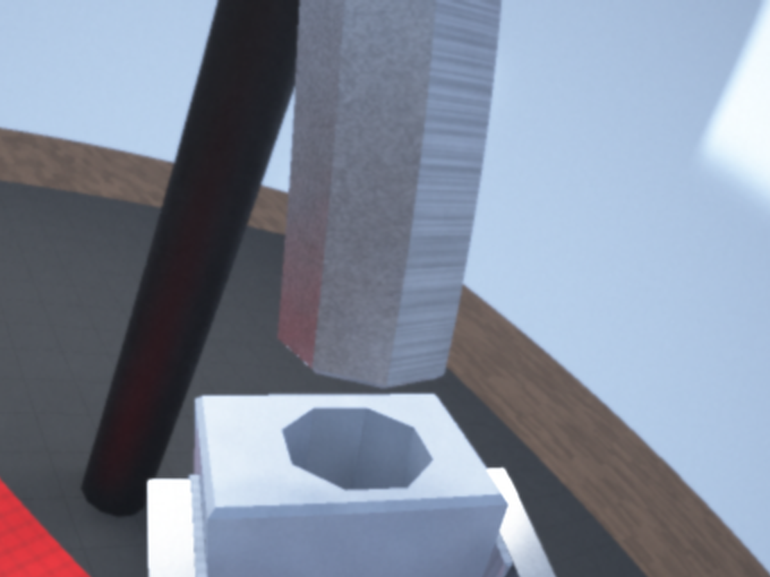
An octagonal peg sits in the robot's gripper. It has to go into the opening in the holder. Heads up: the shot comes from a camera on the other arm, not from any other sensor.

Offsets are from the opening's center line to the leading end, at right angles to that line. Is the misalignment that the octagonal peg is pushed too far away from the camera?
No
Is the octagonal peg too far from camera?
No
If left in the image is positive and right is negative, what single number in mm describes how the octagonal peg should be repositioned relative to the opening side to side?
-1.4 mm
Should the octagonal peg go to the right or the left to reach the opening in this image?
The right
